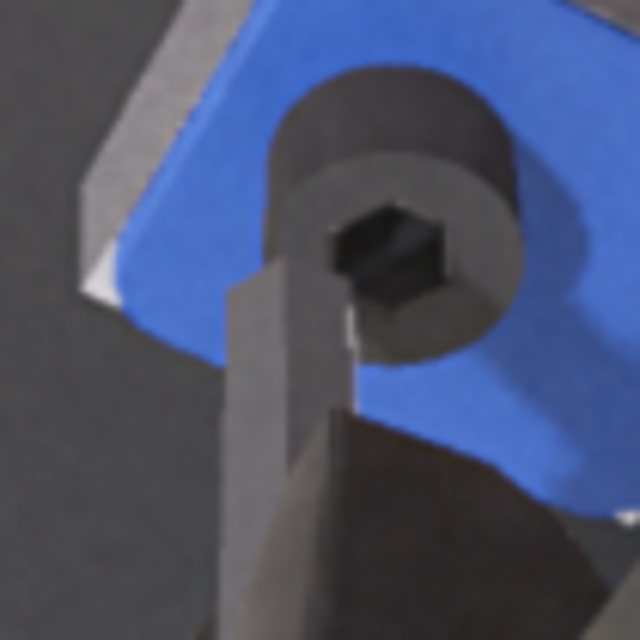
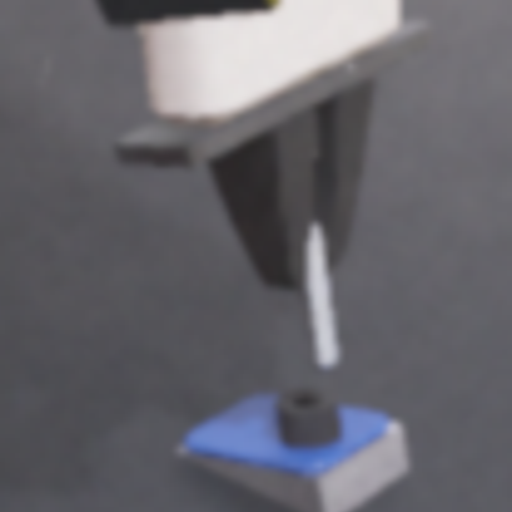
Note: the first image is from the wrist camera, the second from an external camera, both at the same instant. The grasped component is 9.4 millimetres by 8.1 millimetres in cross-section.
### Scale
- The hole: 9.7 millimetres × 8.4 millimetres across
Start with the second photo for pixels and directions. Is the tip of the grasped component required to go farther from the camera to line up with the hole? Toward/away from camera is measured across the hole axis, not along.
Yes
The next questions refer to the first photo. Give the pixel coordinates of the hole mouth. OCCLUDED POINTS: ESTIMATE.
(392, 263)
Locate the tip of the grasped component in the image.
(291, 308)
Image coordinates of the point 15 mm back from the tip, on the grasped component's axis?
(293, 448)
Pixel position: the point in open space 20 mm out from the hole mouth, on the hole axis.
(396, 436)
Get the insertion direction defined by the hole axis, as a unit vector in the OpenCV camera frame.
[0.00, -0.64, 0.77]
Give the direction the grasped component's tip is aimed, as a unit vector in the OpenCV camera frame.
[-0.03, -0.63, 0.78]
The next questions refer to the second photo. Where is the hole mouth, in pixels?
(306, 400)
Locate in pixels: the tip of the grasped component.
(322, 361)
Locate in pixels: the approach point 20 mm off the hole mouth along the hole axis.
(299, 337)
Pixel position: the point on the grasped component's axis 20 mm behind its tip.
(313, 297)
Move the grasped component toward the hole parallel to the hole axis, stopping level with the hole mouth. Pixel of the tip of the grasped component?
(328, 408)
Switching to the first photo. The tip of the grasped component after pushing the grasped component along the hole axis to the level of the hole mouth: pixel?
(295, 184)
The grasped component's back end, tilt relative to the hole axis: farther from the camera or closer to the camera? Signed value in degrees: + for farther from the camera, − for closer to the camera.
-1
